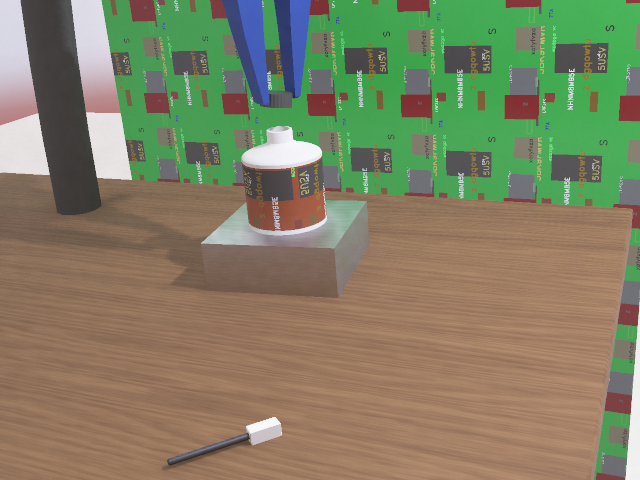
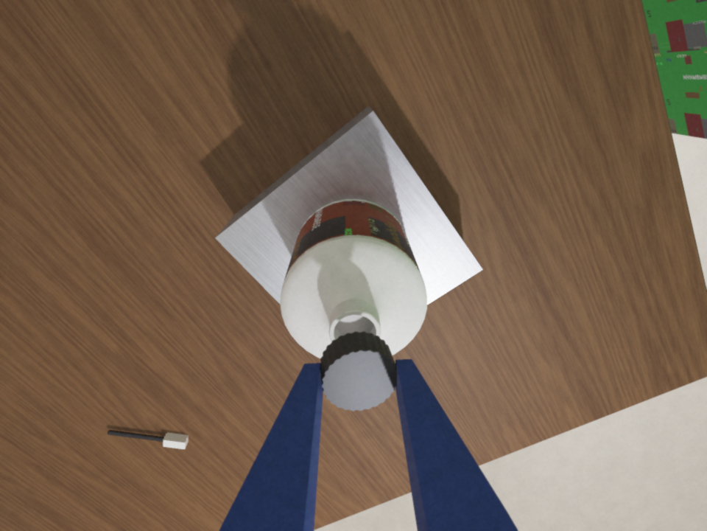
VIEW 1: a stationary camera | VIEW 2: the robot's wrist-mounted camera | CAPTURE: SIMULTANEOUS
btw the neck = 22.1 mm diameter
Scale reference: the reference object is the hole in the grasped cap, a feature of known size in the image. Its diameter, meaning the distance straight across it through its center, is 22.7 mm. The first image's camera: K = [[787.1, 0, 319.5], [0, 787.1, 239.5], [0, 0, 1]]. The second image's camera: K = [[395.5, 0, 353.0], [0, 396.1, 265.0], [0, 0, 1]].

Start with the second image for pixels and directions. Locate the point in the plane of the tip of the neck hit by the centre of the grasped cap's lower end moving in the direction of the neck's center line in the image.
(355, 330)

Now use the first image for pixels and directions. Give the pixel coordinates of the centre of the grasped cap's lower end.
(276, 105)

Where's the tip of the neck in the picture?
(279, 129)

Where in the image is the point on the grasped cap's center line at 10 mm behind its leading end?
(276, 93)

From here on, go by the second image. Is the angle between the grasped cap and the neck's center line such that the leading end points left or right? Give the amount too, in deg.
Left, 7°

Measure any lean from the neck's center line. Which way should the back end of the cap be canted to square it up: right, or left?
It should be canted left.

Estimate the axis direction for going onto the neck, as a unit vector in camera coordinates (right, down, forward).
[-0.02, -0.43, 0.90]

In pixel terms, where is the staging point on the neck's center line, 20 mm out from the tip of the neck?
(356, 364)

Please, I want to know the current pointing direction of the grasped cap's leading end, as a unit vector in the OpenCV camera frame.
[-0.14, -0.43, 0.89]

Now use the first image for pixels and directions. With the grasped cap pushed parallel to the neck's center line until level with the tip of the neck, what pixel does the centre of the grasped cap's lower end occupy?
(278, 129)

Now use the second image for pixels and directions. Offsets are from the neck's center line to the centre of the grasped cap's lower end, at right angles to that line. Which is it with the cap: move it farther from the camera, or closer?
Move it farther from the camera, 1.3 mm.

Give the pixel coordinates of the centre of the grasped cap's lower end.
(356, 361)

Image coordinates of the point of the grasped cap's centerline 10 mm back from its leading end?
(360, 379)

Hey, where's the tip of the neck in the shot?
(355, 333)

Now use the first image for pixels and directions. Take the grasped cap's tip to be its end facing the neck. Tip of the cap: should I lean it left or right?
Right.

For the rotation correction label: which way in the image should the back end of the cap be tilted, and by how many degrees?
Left, 6°
